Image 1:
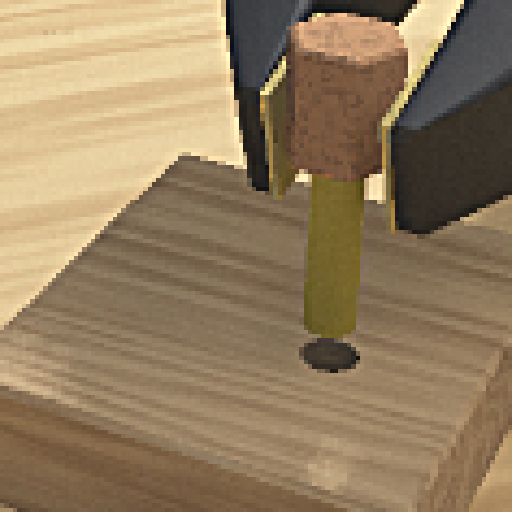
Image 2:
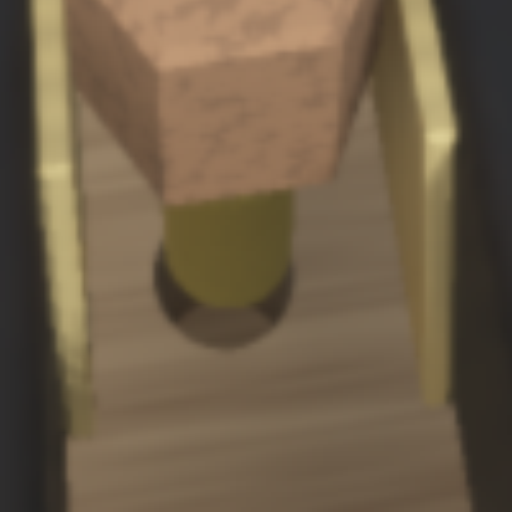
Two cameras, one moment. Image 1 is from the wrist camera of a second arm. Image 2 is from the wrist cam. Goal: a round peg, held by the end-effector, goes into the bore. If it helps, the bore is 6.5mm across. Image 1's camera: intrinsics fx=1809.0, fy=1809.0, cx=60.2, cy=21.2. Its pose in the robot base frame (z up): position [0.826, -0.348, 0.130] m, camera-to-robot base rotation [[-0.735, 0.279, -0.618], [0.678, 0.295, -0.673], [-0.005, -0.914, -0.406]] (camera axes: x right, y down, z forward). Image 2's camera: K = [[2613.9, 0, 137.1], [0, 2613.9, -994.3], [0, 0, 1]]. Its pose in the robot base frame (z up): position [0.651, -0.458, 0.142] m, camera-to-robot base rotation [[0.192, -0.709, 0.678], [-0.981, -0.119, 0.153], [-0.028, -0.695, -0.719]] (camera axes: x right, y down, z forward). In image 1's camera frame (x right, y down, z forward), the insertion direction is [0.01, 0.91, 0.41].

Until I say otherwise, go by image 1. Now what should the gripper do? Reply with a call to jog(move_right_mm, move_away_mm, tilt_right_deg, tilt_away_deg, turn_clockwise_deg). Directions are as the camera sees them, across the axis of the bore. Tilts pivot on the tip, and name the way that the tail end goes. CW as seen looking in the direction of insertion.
jog(0.3, 0.0, 0, 0, 0)
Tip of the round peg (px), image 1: (329,323)
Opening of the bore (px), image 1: (329,355)
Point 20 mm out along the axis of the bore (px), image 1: (340,195)
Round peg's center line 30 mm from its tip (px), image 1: (345,74)
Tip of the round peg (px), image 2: (228,239)
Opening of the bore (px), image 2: (223,274)
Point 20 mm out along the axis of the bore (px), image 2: (221,103)
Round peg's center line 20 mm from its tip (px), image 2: (226,60)
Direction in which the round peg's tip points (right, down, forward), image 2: [0.03, 0.69, 0.72]
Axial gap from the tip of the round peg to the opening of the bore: 4 mm
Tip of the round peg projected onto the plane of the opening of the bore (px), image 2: (228,271)
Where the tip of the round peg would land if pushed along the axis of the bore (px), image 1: (327,355)
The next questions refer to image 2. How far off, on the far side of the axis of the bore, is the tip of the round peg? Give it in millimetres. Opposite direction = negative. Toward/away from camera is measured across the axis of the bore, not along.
0
